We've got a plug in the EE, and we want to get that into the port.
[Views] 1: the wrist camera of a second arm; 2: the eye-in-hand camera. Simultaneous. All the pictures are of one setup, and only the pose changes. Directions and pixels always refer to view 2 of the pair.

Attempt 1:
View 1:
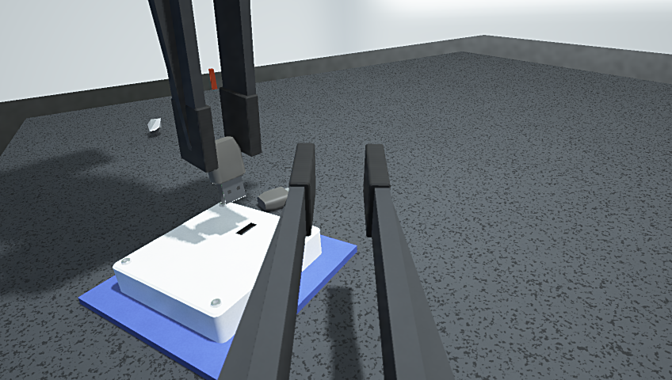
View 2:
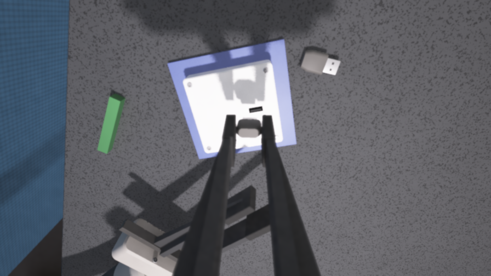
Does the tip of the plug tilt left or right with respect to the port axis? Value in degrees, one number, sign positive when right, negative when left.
0.8
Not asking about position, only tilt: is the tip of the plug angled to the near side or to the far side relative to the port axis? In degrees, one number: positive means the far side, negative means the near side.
5.2
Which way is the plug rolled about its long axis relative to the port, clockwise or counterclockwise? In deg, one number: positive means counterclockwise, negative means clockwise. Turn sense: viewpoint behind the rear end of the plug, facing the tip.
-11.7
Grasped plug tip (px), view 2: (249, 119)
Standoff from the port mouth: 20.4 mm

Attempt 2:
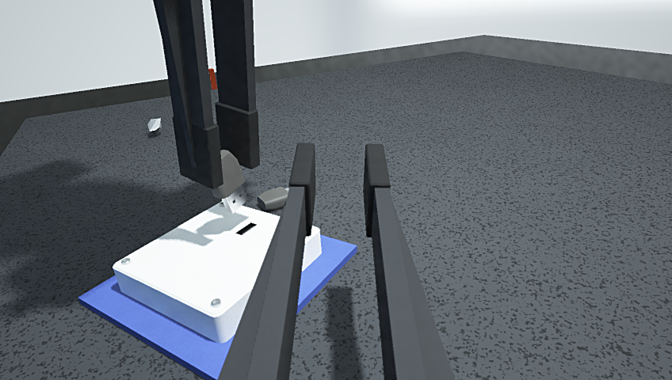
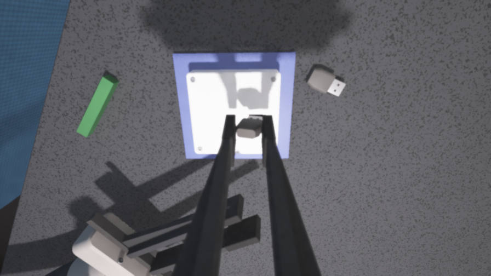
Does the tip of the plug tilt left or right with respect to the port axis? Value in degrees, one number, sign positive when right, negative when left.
14.2
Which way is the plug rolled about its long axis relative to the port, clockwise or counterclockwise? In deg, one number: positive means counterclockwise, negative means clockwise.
-1.2
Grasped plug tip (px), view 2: (256, 118)
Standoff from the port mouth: 13.4 mm

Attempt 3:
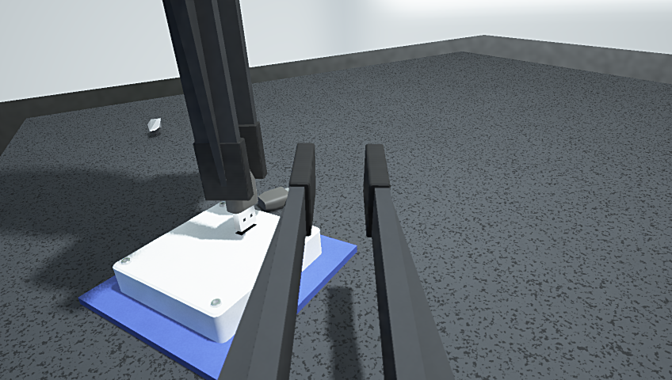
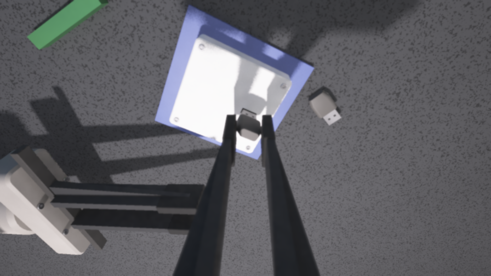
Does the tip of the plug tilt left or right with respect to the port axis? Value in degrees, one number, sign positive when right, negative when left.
-0.3
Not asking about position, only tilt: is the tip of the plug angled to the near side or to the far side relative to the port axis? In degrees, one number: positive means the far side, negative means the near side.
-0.5
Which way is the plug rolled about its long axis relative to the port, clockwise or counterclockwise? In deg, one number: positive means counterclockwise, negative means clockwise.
0.0
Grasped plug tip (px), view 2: (248, 114)
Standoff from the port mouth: 1.6 mm

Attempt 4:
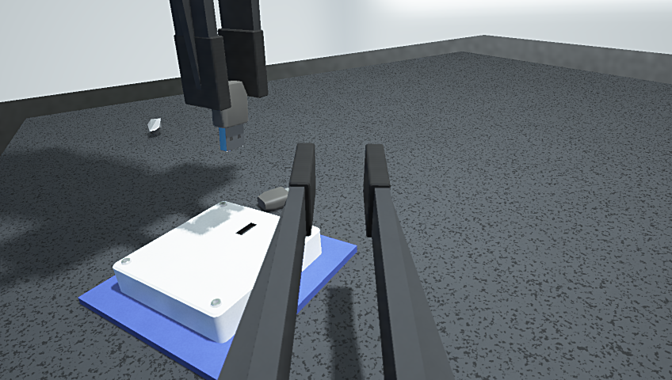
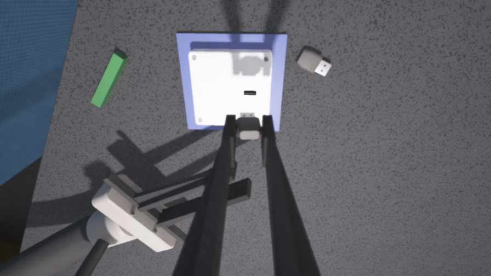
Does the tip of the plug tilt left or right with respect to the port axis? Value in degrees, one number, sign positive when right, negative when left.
-5.7
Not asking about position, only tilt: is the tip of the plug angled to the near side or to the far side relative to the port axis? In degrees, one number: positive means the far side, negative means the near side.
-2.4
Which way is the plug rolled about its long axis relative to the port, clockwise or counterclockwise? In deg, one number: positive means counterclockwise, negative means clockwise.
0.0
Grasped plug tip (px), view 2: (246, 114)
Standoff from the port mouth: 47.1 mm
